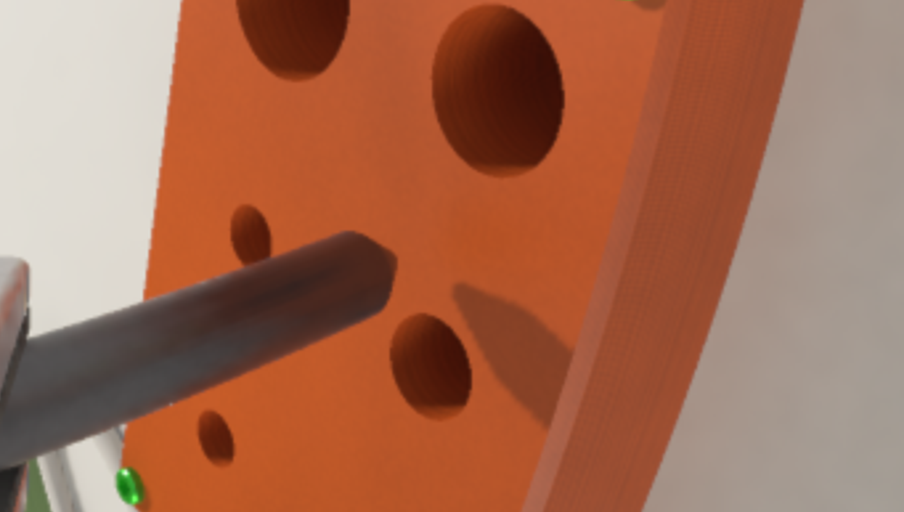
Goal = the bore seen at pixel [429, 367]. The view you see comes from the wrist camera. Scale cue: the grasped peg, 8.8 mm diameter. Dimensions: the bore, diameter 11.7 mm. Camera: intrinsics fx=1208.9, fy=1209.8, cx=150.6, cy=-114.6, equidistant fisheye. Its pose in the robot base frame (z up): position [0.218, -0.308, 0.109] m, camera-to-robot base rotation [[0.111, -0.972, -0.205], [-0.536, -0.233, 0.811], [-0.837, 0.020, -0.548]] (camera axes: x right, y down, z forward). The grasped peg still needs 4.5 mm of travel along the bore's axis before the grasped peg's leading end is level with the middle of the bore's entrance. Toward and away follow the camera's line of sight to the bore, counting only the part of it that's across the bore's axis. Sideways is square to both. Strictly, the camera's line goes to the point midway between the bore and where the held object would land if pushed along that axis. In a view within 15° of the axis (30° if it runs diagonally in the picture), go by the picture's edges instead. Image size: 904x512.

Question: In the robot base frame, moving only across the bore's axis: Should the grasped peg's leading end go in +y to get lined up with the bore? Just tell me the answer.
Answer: No

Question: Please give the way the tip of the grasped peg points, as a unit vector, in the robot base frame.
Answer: [-0.03, 0.16, -0.99]

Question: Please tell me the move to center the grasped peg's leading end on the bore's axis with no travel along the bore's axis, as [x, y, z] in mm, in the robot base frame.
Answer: [-11.4, -4.8, 0.0]

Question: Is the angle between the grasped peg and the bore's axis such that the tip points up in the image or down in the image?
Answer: Up

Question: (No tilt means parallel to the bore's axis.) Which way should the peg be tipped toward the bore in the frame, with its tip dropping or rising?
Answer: dropping

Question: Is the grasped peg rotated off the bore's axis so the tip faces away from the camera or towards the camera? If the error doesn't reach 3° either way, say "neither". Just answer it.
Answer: Away

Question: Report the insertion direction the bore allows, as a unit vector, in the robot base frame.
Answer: [0.00, 0.00, -1.00]
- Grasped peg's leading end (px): x=388, y=261
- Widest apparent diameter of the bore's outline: 111 px
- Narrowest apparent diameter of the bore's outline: 77 px
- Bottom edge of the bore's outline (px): x=447, y=420
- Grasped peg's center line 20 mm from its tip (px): x=249, y=318
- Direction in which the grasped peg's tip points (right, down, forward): [0.74, -0.02, 0.68]
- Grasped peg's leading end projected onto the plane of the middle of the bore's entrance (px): x=420, y=251
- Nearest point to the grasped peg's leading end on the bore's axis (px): x=398, y=379
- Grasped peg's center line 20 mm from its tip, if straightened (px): x=223, y=307
